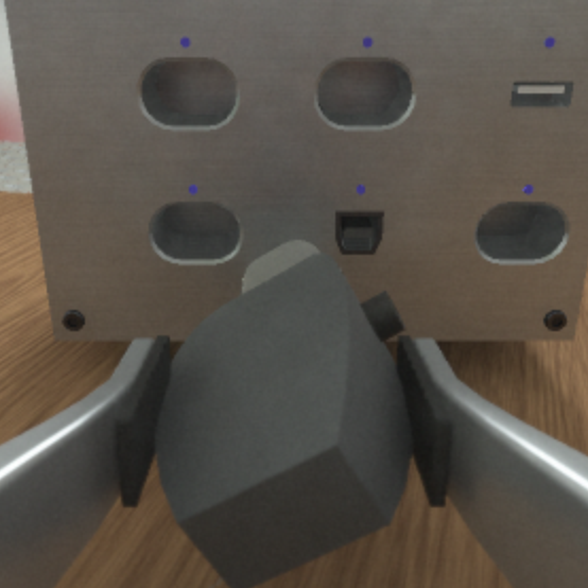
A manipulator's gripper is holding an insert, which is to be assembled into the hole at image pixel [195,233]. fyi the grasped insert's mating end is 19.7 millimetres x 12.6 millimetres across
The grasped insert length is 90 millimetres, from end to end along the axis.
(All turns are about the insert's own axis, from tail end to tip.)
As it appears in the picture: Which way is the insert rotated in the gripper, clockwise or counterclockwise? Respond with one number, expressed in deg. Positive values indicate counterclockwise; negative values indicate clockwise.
+31

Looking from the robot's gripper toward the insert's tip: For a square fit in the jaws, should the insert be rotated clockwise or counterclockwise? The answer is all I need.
Clockwise

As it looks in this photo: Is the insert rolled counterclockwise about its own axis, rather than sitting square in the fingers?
Yes
